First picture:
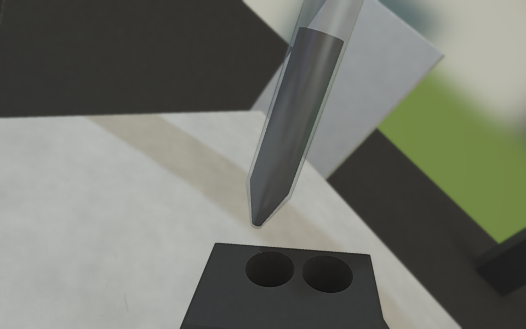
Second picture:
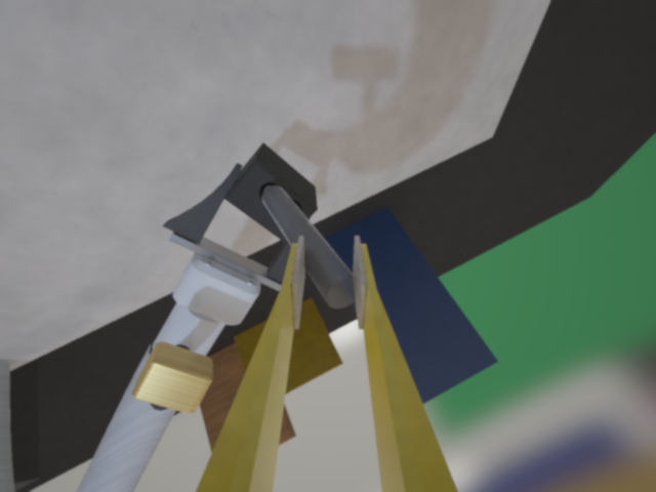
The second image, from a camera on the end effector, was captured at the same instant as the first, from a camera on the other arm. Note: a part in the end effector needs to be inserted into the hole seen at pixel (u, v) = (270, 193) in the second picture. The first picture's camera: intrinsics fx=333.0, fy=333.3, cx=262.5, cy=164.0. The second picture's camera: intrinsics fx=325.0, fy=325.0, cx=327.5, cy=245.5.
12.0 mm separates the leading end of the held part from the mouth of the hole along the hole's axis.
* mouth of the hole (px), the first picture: x=269, y=268
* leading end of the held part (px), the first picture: x=255, y=225
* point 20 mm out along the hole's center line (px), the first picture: x=268, y=216
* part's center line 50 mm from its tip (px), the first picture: x=308, y=73
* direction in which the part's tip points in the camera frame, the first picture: [-0.30, 0.91, 0.29]
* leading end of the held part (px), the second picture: x=268, y=189
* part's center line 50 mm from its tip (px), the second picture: x=294, y=224
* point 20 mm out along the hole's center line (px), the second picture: x=267, y=205
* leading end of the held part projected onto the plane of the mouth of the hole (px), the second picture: x=269, y=182
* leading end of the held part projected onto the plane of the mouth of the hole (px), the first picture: x=257, y=254

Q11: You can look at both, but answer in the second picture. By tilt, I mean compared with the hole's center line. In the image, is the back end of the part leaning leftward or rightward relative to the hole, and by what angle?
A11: Rightward, 21°

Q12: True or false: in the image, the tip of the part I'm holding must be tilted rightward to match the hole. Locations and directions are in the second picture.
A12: True

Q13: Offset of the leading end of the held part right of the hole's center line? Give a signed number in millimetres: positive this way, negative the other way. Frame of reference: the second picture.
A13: -2

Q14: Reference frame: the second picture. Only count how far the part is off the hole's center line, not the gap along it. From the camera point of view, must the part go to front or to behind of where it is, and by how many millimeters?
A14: To behind, 7 mm

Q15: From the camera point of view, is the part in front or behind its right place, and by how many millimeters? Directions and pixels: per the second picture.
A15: In front, 7 mm

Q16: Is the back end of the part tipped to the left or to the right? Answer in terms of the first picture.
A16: right
